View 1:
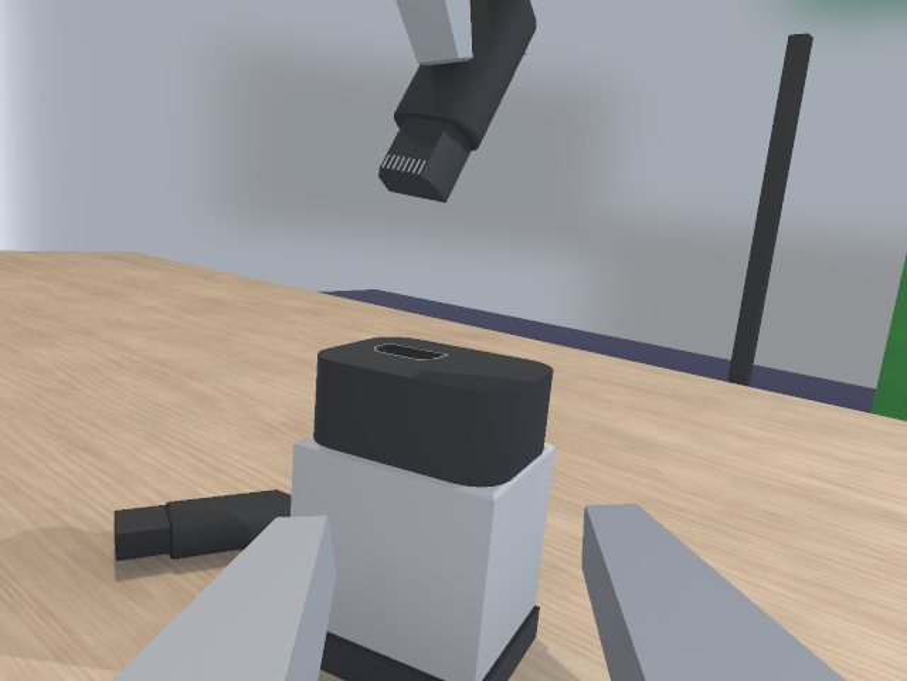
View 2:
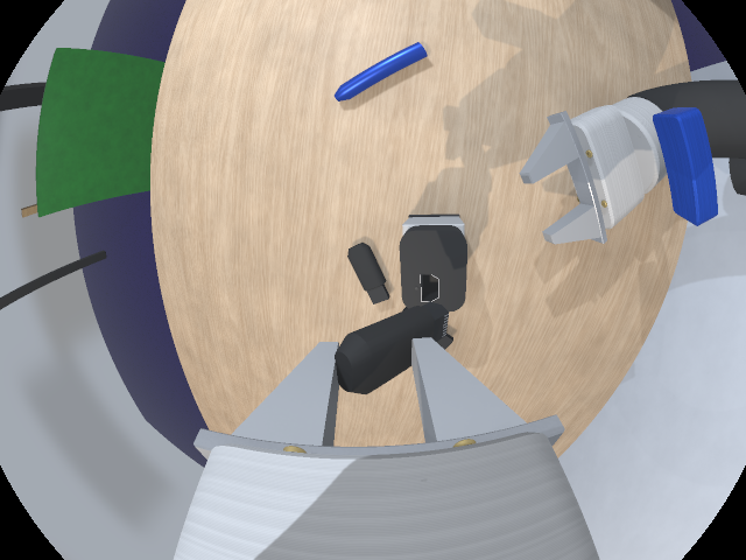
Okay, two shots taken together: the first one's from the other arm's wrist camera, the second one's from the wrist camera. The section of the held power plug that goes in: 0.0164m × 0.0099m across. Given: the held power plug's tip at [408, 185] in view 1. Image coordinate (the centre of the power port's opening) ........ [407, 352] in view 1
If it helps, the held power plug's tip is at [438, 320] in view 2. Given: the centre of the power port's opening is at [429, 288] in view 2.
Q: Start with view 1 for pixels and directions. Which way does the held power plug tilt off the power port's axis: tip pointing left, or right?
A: left
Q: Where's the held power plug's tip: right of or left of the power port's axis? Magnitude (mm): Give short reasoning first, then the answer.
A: Tip at [408, 185], power port at [407, 352]
Gap along the axis ≈ 40.3 mm
Pushed straight in, it lands at [395, 355]
Its miss has a component of 11.6 px left
Scale that way ≈ 4.07 px/mm
Offset = 11.6 / 4.07 = 2.9 mm
Answer: 2.9 mm left
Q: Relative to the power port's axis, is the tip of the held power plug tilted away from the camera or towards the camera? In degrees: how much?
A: 24° towards
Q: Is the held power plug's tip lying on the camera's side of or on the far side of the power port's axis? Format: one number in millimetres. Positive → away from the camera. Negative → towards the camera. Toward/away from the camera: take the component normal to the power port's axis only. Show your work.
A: View 1: tip at [408, 185], power port at [407, 352]
View 2: tip at [438, 320], power port at [429, 288]
Let g be the gap along the axis, d the offset away from view 1's camera, and s the offset to the right in view 1
s ≈ -2.8 mm
In view 1 it looks 38.3 mm out along the axis: 0.98 g + 0.21 d = 38.3
In view 2 it looks 5.8 mm across the axis (right is positive): -0.82 d - 0.57 s = 5.8
Solving: g = 40.2 mm, d = -5.1 mm
Answer: -5.1
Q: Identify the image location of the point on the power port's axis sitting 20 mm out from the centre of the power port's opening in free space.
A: [413, 272]
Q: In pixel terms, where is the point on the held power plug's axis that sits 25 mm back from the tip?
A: [452, 98]
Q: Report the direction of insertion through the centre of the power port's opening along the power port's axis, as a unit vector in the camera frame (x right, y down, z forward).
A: [-0.09, 0.98, 0.20]
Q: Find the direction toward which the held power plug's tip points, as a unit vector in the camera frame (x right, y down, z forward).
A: [-0.41, 0.88, -0.23]
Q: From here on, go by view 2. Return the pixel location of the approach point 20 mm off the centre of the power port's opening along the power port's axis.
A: [428, 302]
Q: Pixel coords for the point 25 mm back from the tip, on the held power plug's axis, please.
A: [405, 339]
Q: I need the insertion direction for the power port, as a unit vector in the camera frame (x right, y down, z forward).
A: [0.24, -0.34, 0.91]
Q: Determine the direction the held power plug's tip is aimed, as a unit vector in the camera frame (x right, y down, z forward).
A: [0.70, -0.18, 0.69]
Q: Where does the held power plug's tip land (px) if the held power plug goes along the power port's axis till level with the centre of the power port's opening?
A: [439, 288]
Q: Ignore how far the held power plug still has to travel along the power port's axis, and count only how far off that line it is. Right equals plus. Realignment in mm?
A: -5.8 mm
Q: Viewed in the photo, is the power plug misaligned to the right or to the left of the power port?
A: Right
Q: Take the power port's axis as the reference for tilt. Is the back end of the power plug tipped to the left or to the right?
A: left
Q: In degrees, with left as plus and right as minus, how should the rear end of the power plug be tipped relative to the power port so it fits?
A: -31°
